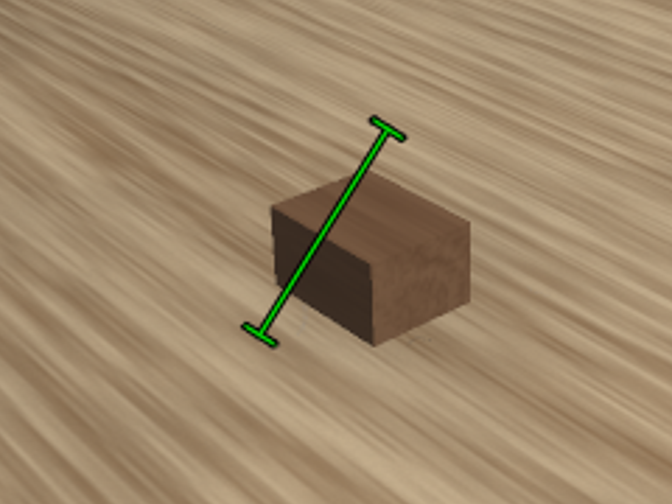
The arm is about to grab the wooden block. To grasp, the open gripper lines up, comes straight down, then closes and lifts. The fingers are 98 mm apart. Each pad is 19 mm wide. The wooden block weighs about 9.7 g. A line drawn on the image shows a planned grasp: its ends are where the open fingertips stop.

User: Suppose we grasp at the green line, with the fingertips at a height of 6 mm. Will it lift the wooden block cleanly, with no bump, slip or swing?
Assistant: No.
